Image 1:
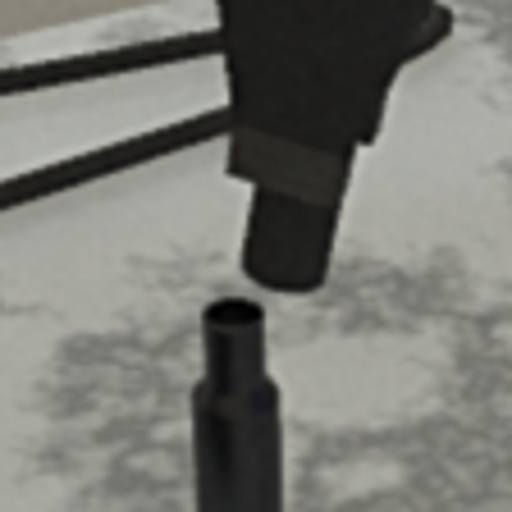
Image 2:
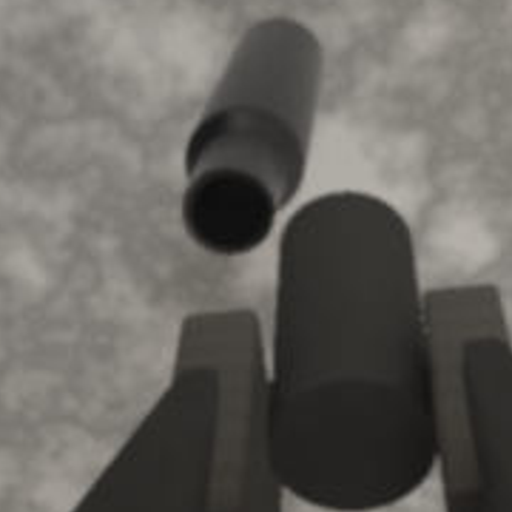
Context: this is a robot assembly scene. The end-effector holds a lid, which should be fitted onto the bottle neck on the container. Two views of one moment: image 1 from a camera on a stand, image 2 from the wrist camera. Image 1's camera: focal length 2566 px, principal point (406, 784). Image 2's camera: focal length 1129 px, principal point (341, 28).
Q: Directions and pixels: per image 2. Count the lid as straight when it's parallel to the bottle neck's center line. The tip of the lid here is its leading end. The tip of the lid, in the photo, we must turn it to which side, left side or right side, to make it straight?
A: right

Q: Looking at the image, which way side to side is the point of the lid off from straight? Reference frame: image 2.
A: Left

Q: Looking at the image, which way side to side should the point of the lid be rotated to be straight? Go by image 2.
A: Right

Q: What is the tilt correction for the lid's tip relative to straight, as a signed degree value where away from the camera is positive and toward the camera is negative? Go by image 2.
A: +10°

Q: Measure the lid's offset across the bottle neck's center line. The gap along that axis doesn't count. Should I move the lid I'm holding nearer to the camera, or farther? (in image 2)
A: I should move it nearer.

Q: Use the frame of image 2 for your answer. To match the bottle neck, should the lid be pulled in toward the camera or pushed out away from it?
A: Pulled in

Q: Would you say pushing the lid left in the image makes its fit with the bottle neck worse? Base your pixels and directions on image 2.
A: No

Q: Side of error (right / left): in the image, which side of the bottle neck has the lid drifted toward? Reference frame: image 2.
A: Right

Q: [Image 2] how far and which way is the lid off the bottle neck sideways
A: 14 mm right
